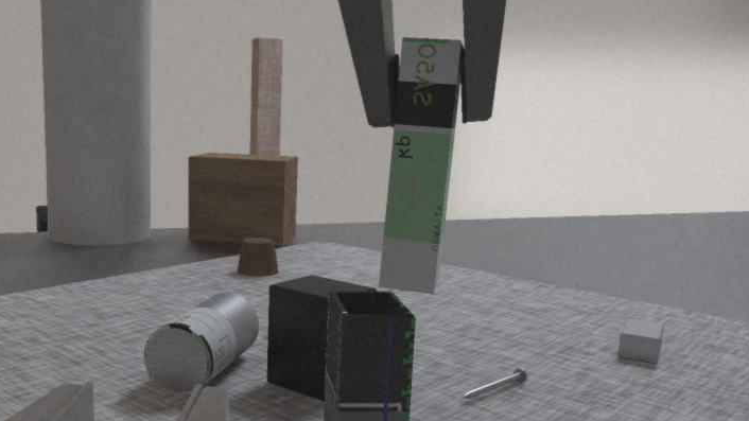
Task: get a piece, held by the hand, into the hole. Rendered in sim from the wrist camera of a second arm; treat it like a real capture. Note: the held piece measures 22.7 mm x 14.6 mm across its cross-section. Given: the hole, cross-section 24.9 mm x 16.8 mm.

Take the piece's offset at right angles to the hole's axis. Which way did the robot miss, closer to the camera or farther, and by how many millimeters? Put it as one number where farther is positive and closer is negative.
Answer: -7 mm
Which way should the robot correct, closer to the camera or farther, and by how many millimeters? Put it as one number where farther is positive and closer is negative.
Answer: +7 mm
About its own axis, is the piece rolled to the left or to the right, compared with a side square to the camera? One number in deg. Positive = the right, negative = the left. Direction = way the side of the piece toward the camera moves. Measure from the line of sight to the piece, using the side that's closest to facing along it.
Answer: -4
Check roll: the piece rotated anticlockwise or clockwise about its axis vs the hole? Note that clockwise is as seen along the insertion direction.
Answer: Clockwise
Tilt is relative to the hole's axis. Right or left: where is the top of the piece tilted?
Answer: right
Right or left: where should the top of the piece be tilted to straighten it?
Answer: left
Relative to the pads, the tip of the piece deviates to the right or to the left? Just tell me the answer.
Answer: Left
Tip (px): (410, 282)
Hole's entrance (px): (369, 302)
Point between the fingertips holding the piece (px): (431, 119)
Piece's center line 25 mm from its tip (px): (419, 193)
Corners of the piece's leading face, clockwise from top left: (389, 271), (439, 277), (433, 294), (378, 287)
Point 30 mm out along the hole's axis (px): (374, 201)
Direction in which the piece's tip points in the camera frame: [-0.07, 0.98, 0.18]
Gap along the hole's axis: 9 mm
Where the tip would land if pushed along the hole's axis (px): (408, 311)
